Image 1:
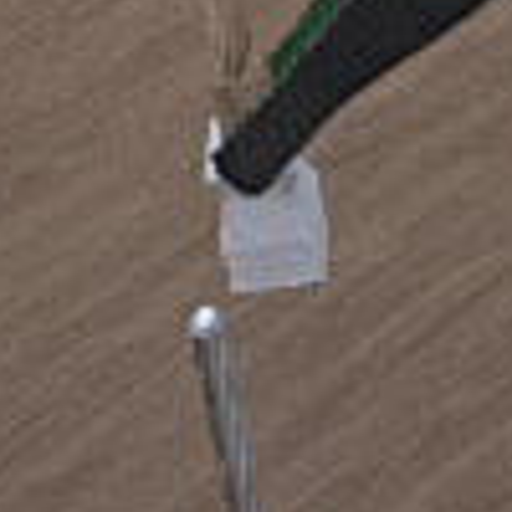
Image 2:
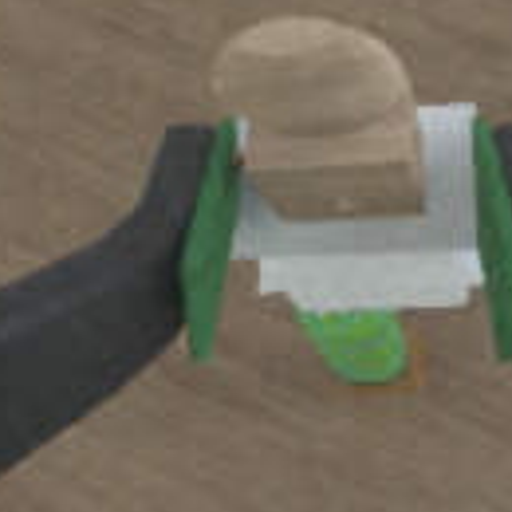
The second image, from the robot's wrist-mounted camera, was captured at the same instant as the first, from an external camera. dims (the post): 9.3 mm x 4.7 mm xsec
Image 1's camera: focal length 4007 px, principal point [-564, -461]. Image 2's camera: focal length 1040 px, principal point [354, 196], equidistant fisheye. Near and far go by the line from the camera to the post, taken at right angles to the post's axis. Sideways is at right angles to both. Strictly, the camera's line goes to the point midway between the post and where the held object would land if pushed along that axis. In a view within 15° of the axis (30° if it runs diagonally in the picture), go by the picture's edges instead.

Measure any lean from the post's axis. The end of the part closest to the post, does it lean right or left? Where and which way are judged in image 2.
It leans right.
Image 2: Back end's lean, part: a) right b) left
b
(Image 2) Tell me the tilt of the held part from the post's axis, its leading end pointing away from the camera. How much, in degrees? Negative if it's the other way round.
-1
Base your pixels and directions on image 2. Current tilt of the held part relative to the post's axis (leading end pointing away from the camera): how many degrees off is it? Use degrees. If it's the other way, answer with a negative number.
-1
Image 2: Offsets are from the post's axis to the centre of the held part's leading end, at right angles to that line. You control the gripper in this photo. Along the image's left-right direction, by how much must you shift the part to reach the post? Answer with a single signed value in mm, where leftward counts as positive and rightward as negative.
+8.2 mm
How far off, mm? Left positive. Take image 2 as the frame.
-8.2 mm
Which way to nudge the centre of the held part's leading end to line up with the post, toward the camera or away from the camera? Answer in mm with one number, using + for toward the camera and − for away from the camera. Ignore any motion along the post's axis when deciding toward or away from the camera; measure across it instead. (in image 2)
-15.8
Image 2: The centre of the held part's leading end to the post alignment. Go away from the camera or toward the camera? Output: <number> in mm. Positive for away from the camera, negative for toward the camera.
15.8
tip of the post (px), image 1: [204, 317]
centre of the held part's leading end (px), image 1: [280, 260]
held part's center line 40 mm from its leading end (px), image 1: [229, 28]
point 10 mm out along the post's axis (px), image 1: [192, 257]
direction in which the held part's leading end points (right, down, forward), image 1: [0.25, 0.94, 0.22]
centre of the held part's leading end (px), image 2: [382, 247]
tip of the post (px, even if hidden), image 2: [271, 165]
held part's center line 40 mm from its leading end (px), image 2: [310, 87]
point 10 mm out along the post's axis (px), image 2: [254, 131]
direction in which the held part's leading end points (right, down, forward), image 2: [0.17, 0.36, 0.92]
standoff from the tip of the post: 2.0 mm
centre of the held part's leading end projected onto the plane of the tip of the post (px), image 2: [383, 252]
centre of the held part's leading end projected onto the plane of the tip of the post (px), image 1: [282, 272]
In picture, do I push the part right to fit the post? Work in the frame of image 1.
No
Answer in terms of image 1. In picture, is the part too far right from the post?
Yes
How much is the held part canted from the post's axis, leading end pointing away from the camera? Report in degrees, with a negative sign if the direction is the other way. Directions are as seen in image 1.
3
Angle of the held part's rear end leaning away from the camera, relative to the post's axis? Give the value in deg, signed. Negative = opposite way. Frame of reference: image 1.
-3
